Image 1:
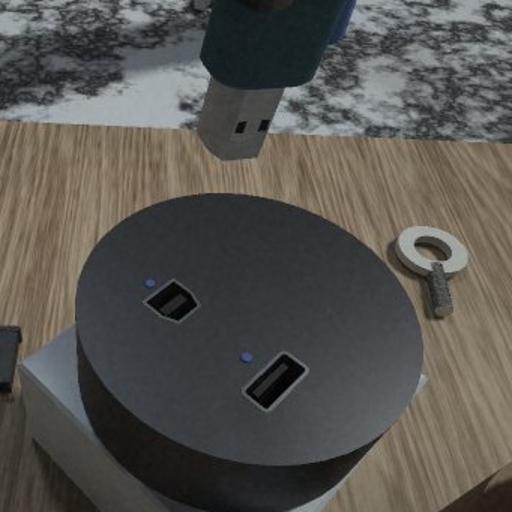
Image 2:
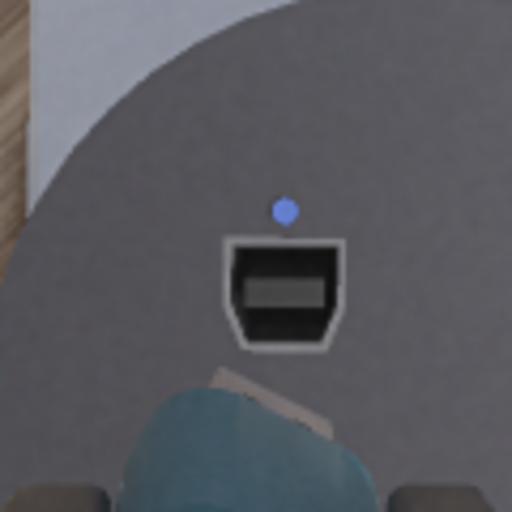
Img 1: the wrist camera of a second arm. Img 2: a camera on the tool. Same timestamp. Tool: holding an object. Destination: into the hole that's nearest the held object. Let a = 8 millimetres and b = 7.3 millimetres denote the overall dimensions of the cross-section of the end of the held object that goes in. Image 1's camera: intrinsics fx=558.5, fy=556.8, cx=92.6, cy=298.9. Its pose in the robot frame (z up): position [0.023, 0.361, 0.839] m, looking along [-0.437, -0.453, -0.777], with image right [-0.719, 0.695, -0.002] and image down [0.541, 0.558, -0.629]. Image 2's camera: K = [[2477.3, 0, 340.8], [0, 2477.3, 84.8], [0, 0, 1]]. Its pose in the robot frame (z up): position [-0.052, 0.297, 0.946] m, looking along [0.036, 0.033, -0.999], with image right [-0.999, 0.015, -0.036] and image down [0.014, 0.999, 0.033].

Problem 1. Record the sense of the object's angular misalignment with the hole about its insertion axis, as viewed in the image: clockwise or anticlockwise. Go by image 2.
clockwise

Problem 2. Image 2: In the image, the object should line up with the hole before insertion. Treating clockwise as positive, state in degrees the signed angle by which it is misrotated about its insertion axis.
+27°

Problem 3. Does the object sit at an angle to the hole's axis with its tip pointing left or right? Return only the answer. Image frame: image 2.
left

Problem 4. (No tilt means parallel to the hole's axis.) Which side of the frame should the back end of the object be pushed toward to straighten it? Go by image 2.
Left

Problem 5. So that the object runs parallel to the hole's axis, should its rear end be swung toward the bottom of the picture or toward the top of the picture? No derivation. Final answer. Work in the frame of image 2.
up

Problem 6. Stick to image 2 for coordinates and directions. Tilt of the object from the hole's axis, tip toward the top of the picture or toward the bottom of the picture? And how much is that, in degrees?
up, 4°

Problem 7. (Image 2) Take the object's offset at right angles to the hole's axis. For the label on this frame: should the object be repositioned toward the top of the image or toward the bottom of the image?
Top

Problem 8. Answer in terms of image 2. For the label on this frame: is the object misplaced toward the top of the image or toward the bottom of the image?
Bottom
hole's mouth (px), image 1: (173, 302)
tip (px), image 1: (229, 145)
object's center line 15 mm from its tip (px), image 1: (263, 46)
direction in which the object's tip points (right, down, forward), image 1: [-0.10, 0.62, 0.77]
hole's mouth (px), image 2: (284, 294)
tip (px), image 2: (249, 443)
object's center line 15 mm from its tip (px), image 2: (248, 507)
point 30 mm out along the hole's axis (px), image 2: (258, 346)
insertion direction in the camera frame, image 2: [0.04, -0.03, 1.00]
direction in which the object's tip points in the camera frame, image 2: [-0.04, -0.10, 0.99]
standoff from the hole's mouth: 41.2 mm
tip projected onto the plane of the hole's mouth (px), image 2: (286, 352)
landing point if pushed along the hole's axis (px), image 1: (191, 314)
